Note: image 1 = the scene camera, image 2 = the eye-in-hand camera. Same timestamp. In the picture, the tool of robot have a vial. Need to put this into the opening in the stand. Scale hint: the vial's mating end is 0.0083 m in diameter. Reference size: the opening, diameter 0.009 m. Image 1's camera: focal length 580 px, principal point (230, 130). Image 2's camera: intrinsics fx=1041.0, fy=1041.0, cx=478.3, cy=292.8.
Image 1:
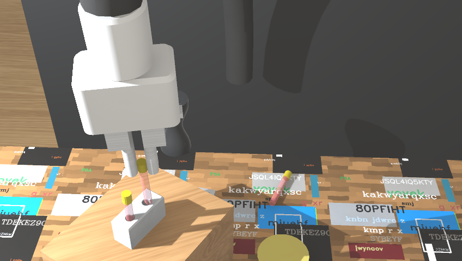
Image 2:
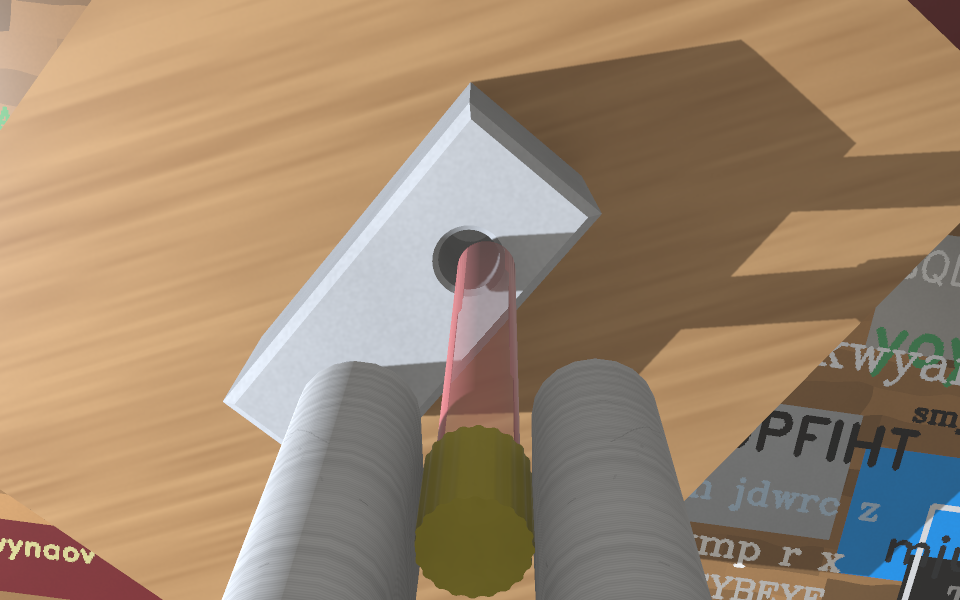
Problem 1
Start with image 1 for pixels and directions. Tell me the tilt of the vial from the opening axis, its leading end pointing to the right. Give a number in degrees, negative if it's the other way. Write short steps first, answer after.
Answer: Leading end at (148, 201)
50 mm back along its center line: (143, 172)
If it were straight, that would be at (144, 169)
The difference has a component of 1.6 px to the left
At about 0.98 px/mm, that's 1.6 / 0.98 = 1.6 mm
Its back end leans asin(1.6 / 50) = 2° that way, so its leading end points to the right
=> 2
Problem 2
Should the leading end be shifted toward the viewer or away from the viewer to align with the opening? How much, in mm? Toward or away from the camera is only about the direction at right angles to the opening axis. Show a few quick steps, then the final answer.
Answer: Image 1: leading end at (148, 201), opening at (146, 202)
Image 2: leading end at (486, 266), opening at (469, 261)
Let g be the gap along the axis, d the offset away from image 1's camera, and s the offset to the right in image 1
s ≈ 2.5 mm
In image 1 it looks -0.3 mm out along the axis: 0.68 g + 0.73 d = -0.3
In image 2 it looks 0.6 mm out along the axis: 0.26 g - 0.96 d - 0.12 s = 0.6
Solving: g = 0.4 mm, d = -0.8 mm
=> 0.8 mm away
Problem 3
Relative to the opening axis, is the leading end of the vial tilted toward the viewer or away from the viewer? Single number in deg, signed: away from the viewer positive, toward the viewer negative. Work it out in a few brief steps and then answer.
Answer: Leading end at (148, 201)
50 mm back along its center line: (143, 172)
If it were straight, that would be at (144, 169)
The difference has a component of 3.1 px toward the viewer
At about 0.67 px/mm, that's 3.1 / 0.67 = 4.6 mm
Its back end leans asin(4.6 / 50) = 5° that way, so its leading end points away from the viewer
=> 5
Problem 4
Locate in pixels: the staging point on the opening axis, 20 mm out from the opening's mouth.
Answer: (144, 189)
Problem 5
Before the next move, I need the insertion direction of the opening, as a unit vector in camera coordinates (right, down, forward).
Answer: [-0.01, 0.76, 0.65]
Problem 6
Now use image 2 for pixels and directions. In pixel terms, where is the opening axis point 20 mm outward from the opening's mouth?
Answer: (467, 302)
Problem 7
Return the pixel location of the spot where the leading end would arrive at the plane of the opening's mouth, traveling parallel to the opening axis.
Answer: (486, 265)
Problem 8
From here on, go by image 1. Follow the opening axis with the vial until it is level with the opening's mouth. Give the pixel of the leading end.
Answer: (148, 202)
